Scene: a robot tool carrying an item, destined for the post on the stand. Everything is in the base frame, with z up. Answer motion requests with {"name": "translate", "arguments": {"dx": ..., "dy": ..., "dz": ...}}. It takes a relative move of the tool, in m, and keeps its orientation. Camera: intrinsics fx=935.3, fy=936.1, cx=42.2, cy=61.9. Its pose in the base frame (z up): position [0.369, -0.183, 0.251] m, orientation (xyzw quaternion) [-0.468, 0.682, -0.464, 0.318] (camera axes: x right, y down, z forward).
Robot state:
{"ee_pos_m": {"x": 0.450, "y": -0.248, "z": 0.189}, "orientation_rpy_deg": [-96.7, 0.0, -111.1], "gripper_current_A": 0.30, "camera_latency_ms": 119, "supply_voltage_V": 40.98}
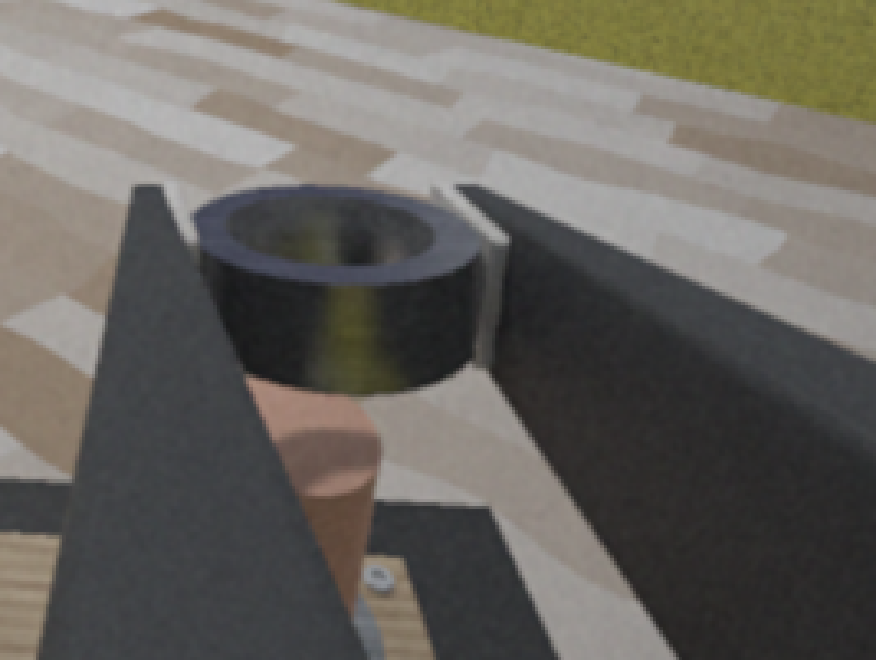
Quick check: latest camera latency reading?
119 ms
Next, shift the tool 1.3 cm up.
{"name": "translate", "arguments": {"dx": 0.000, "dy": 0.000, "dz": 0.013}}
